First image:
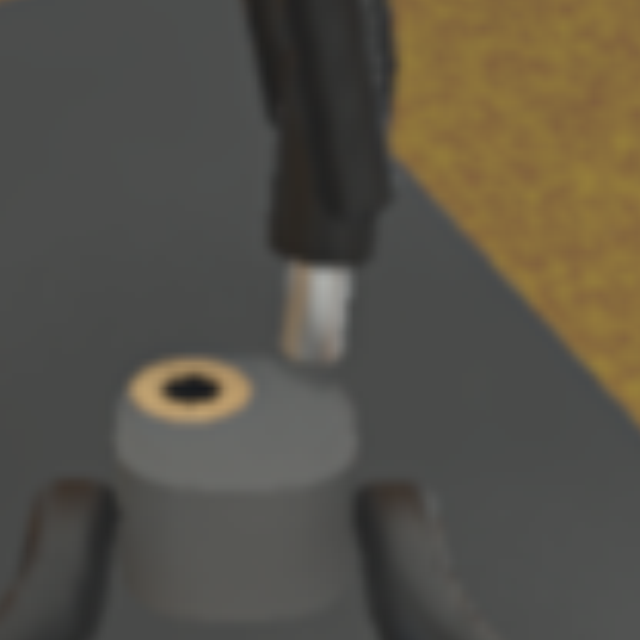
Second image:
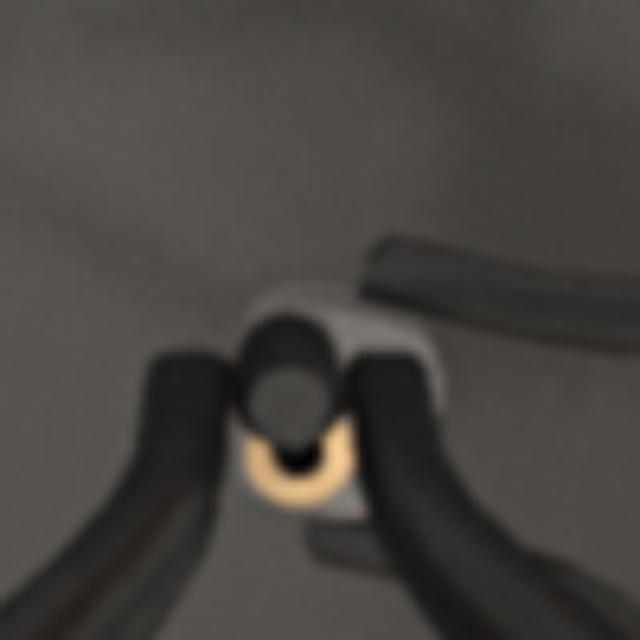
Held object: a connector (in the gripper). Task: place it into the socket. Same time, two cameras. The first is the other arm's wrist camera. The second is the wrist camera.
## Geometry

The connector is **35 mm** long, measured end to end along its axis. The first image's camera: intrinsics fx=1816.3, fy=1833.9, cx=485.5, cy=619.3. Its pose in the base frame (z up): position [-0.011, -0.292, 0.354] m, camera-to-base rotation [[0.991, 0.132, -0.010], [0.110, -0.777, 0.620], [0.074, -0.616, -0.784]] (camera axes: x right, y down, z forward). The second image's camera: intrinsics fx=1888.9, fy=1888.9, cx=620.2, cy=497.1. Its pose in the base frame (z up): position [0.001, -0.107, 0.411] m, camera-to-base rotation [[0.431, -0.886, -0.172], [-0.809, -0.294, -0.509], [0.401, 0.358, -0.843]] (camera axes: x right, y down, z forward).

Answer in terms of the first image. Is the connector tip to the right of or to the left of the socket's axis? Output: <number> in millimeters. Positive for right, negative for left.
10.8
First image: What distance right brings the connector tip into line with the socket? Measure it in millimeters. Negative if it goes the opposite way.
-10.8
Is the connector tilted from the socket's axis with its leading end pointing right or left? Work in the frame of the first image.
left
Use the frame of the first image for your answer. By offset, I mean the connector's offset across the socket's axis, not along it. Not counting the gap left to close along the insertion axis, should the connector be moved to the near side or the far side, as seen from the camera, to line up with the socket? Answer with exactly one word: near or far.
near
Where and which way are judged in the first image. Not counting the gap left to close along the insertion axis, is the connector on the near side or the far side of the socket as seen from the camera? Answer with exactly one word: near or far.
far
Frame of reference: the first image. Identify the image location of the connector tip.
(309, 356)
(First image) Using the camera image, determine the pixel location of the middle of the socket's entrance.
(191, 389)
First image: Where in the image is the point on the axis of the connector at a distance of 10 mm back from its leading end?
(320, 256)
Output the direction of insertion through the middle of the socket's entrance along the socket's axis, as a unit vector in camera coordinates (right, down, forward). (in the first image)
[-0.08, 0.80, 0.60]
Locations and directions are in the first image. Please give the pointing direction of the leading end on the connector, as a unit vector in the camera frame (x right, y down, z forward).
[-0.15, 0.80, 0.58]
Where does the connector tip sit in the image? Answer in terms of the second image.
(287, 347)
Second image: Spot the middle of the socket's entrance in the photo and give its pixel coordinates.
(298, 453)
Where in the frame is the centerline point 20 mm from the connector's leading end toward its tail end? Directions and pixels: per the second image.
(289, 378)
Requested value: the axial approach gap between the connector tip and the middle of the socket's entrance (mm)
1.7 mm
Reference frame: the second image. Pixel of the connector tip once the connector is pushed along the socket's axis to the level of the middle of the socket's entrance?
(287, 343)
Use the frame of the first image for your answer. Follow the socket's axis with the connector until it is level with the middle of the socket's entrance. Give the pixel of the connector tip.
(309, 372)
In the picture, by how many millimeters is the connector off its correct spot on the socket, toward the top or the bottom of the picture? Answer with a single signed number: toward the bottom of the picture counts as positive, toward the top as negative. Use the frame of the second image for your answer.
-11.3 mm
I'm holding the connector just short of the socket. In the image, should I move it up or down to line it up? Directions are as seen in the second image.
down
